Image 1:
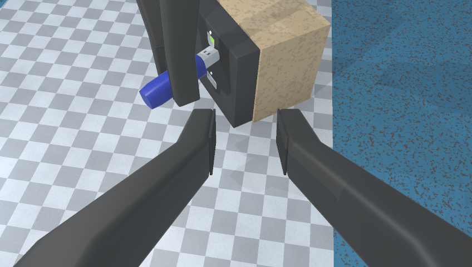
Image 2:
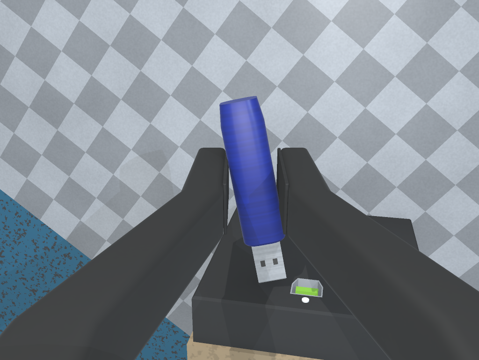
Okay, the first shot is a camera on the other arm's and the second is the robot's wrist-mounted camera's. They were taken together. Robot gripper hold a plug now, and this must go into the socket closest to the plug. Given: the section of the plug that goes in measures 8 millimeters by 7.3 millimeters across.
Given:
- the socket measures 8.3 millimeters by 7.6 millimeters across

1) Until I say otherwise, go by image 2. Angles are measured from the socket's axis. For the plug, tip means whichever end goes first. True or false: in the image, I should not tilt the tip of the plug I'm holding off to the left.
False

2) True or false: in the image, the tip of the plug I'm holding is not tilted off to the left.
True

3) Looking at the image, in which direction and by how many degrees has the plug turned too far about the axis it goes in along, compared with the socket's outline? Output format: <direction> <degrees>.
counterclockwise 11.4

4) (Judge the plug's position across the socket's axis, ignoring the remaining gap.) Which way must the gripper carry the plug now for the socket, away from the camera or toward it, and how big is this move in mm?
Toward the camera, 1.2 mm.

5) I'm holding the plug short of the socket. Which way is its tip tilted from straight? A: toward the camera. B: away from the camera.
A

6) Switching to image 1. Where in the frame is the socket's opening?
(210, 41)

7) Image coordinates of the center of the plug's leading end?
(215, 52)

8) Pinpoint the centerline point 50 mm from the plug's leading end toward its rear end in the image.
(147, 99)

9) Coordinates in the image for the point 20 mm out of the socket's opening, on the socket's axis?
(181, 51)

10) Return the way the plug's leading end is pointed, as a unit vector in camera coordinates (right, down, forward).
[0.74, -0.59, 0.34]

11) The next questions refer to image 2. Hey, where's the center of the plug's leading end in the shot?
(272, 275)

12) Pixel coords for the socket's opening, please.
(307, 287)

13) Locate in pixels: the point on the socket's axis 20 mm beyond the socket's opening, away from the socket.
(311, 224)

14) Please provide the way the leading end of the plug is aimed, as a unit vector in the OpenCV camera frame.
[0.19, 0.96, 0.22]

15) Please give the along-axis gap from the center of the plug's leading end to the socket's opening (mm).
2.3 mm

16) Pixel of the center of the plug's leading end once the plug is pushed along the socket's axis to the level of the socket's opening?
(271, 282)

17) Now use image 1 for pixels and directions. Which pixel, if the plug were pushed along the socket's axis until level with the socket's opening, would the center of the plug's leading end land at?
(218, 51)
